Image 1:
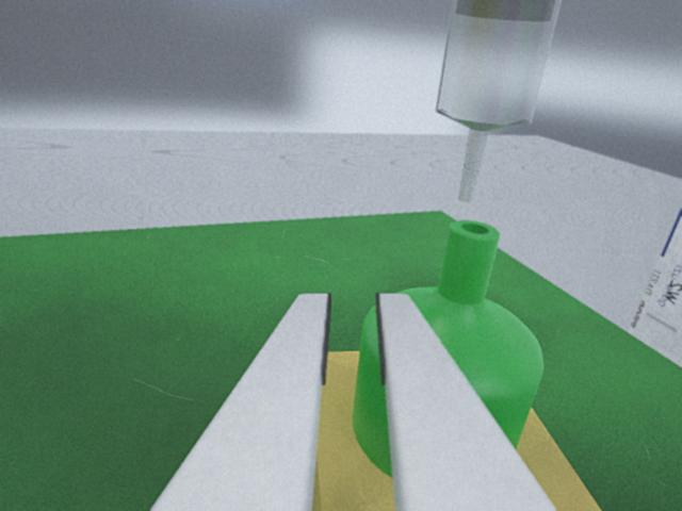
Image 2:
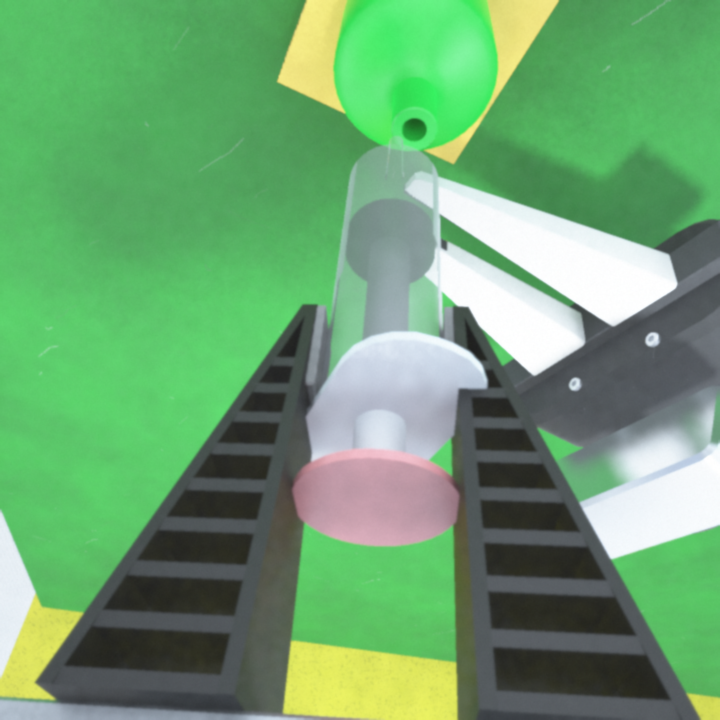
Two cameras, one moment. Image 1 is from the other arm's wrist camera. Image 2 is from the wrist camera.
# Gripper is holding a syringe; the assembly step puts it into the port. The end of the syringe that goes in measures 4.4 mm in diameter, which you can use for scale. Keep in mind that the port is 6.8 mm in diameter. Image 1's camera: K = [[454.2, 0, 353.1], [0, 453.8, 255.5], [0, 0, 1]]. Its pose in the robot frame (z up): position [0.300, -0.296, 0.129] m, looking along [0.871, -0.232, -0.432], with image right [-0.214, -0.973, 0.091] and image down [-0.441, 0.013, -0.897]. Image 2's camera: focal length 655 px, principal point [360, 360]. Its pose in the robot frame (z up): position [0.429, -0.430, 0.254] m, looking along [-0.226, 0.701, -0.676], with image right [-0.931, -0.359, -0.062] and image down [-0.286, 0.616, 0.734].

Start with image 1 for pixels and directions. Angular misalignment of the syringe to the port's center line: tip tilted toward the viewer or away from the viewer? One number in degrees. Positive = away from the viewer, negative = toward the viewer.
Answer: 0

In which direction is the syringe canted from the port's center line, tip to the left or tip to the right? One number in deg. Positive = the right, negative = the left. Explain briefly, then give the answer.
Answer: Tip at [465, 200]
30 mm back along its center line: [491, 69]
If it were straight, that would be at [492, 69]
The difference has a component of 0.7 px to the left
At about 4.7 px/mm, that's 0.7 / 4.7 = 0.1 mm
Its tail end leans asin(0.1 / 30) = 0° that way
So: 0

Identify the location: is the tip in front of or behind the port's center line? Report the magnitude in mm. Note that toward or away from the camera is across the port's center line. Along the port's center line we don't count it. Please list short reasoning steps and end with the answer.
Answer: Image 1: tip at [465, 200], port at [475, 228]
Image 2: tip at [396, 141], port at [414, 130]
Let g be the gap along the axis, d the offset away from image 1's camera, and s the offset to the right in image 1
s ≈ -3.8 mm
In image 1 it looks 6.4 mm out along the axis: 0.94 g + 0.34 d + 0.01 s = 6.4
In image 2 it looks 2.9 mm out along the axis: 0.47 g - 0.71 d - 0.53 s = 2.9
Solving: g = 5.9 mm, d = 2.7 mm
So: 2.7 mm behind
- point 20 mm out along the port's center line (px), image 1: [493, 147]
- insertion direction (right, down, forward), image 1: [-0.09, 0.90, 0.43]
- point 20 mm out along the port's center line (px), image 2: [413, 170]
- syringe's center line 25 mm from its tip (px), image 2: [393, 196]
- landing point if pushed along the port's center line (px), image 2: [396, 130]
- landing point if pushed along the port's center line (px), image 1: [460, 222]

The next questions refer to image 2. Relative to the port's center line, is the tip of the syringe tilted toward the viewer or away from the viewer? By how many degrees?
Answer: 0 degrees

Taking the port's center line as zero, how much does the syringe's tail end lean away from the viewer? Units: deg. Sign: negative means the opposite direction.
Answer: 0

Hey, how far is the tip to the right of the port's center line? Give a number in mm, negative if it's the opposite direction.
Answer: -4.6
